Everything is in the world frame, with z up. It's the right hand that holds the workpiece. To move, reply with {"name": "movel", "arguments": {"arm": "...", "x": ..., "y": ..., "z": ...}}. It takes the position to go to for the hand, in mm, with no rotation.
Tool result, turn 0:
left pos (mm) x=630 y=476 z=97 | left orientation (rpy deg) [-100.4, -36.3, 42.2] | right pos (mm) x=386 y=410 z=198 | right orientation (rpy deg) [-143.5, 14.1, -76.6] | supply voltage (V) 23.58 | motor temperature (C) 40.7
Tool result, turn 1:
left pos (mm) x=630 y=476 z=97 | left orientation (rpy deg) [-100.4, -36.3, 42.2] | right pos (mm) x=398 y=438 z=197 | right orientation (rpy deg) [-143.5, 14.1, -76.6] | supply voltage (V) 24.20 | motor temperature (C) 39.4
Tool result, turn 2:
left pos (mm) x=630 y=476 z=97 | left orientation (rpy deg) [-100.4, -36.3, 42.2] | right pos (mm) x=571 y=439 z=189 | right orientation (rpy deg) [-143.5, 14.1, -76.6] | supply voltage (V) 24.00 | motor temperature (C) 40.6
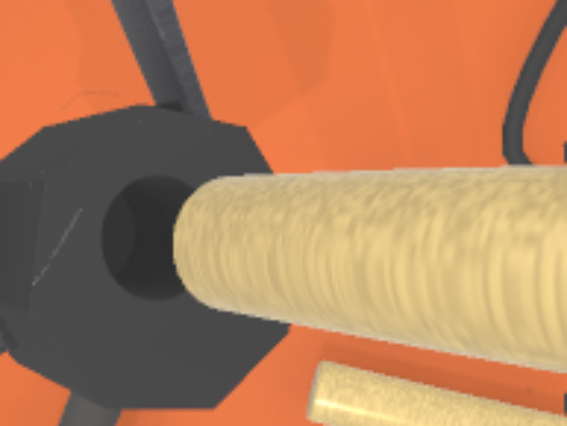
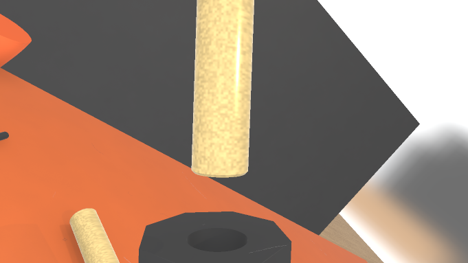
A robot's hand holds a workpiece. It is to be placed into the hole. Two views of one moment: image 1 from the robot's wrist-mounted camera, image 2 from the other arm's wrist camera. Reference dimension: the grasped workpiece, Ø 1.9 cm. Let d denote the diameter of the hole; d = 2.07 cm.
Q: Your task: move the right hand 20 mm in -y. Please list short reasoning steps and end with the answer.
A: Now at x=571 y=439 z=189
Move by x=0 y=-20 z=0
x: 571 + 0 = 571
y: 439 - 20 = 419
z: 189 + 0 = 189
=> {"name": "movel", "arguments": {"arm": "right", "x": 571, "y": 419, "z": 189}}
